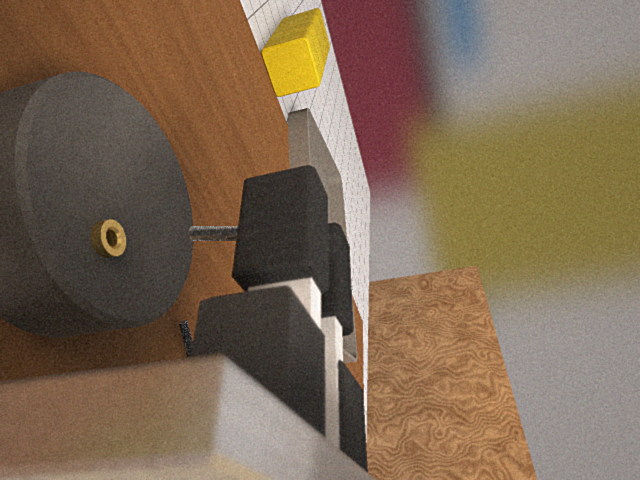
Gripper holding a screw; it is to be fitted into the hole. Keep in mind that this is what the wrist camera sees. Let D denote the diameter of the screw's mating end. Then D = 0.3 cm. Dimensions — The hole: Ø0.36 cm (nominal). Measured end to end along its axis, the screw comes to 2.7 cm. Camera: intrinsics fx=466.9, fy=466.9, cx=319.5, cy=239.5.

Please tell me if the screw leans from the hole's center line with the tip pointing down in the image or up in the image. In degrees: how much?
10.2 degrees up
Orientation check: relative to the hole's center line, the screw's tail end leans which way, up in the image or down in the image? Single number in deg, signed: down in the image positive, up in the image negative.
+10.2
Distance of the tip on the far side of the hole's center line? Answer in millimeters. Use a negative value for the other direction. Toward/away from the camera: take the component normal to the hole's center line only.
+0.7
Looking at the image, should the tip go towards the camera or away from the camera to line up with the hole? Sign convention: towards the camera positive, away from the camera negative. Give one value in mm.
+0.7
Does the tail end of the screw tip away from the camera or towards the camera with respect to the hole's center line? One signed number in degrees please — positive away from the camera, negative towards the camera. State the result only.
-1.6
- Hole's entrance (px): (113, 237)
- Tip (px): (192, 233)
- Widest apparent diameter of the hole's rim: 18 px
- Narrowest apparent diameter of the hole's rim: 11 px
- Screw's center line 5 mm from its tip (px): (215, 233)
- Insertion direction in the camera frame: [-0.96, 0.17, 0.24]
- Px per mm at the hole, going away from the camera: 3.2
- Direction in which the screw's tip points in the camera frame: [-0.97, -0.01, 0.24]
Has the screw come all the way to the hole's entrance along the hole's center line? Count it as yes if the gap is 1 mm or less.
No
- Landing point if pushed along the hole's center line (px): (118, 247)
